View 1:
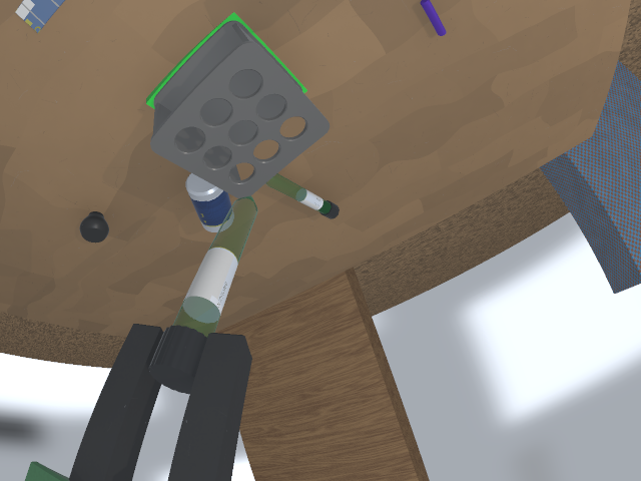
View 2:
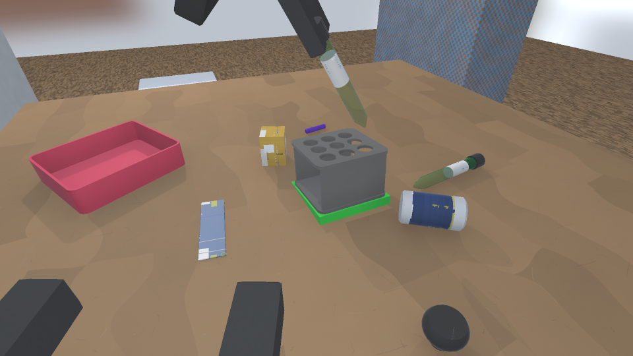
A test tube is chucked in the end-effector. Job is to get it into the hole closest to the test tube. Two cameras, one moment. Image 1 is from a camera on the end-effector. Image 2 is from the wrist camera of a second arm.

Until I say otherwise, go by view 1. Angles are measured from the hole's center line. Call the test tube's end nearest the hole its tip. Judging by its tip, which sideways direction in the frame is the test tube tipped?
Right
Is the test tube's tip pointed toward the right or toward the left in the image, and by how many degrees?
Toward the right, 21°
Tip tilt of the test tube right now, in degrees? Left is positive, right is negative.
-21°
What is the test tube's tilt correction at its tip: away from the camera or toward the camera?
The tip needs 24° toward the camera.
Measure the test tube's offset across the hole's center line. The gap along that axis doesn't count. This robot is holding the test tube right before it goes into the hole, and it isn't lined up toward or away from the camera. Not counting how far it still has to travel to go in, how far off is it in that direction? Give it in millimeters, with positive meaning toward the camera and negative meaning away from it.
+1.4 mm
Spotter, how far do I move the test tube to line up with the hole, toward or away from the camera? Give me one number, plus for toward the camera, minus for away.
-1.4 mm
